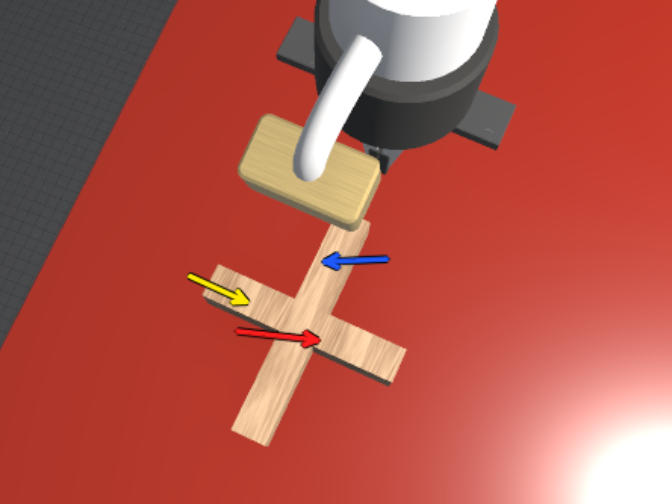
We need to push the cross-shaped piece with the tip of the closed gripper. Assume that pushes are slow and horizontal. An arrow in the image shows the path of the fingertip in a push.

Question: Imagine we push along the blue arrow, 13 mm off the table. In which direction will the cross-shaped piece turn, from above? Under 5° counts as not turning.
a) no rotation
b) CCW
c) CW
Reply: b
